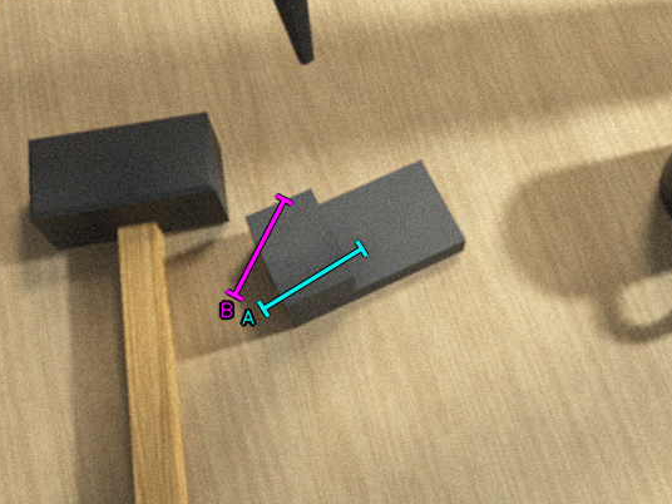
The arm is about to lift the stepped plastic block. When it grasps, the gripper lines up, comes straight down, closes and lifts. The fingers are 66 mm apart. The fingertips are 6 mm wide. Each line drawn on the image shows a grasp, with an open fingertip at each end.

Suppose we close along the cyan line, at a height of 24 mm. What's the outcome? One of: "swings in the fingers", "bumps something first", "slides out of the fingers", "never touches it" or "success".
success
